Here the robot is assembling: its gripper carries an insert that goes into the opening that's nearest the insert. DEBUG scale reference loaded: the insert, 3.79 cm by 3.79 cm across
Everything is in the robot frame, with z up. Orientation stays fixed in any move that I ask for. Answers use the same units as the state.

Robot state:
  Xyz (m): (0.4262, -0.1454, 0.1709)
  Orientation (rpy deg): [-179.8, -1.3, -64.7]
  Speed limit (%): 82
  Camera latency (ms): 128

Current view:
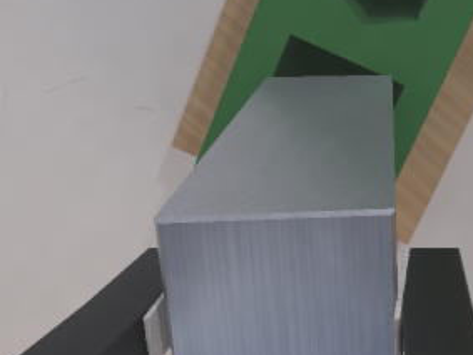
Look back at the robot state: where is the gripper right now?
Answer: (0.4262, -0.1454, 0.1709)
